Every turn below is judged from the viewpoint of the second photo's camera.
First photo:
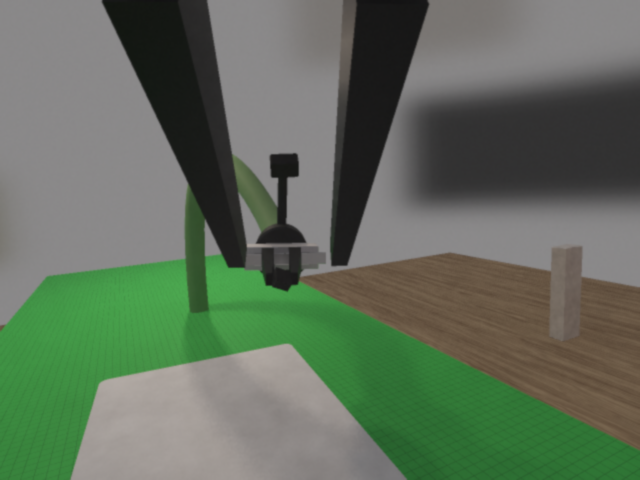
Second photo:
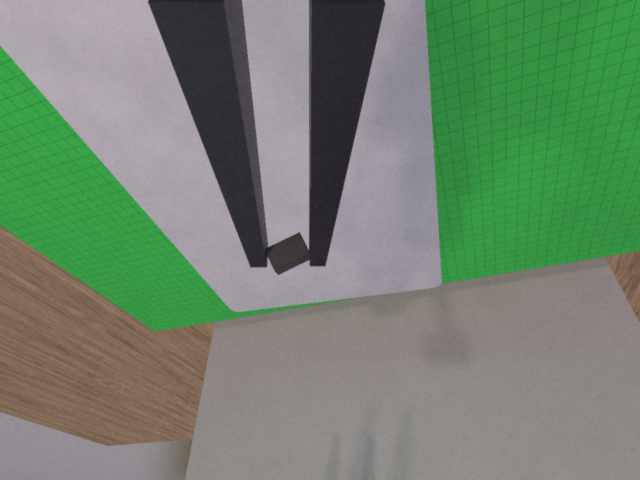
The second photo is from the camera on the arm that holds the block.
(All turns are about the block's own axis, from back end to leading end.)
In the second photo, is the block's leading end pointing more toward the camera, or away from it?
away
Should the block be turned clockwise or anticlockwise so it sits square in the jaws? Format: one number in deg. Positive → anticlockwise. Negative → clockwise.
-25
